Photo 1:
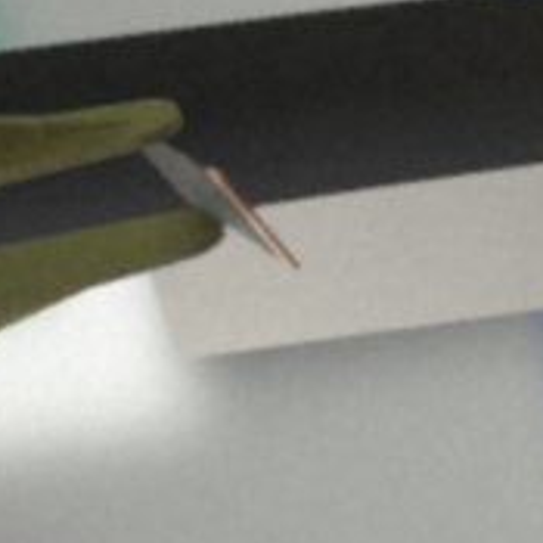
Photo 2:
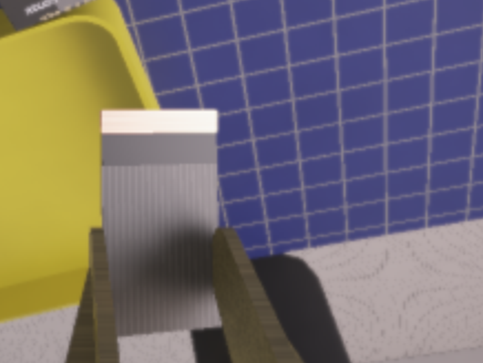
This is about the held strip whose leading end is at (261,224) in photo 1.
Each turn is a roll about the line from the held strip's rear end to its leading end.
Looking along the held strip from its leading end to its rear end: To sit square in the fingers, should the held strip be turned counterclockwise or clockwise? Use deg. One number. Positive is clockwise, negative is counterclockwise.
17.1

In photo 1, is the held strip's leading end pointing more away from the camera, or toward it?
toward
